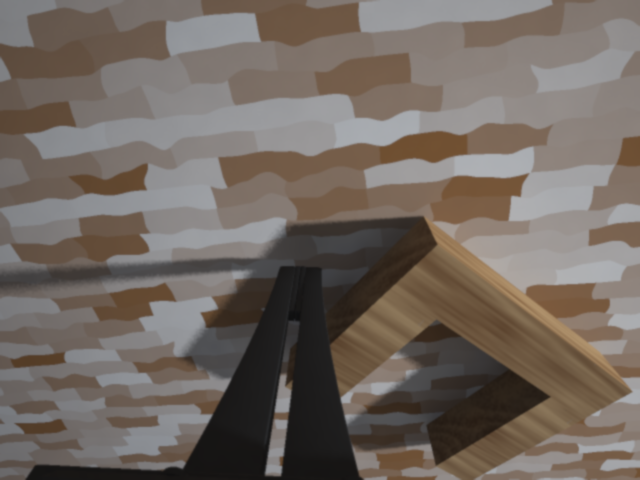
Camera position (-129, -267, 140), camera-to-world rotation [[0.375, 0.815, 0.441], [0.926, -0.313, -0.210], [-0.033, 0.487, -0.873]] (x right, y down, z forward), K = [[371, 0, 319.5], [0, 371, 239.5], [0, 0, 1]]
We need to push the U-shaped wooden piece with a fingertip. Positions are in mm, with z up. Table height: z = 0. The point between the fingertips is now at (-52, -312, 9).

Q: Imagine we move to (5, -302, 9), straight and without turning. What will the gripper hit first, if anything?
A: The U-shaped wooden piece

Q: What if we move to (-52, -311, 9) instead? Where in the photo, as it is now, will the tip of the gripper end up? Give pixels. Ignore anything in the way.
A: (302, 270)

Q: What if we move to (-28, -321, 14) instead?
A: (303, 325)
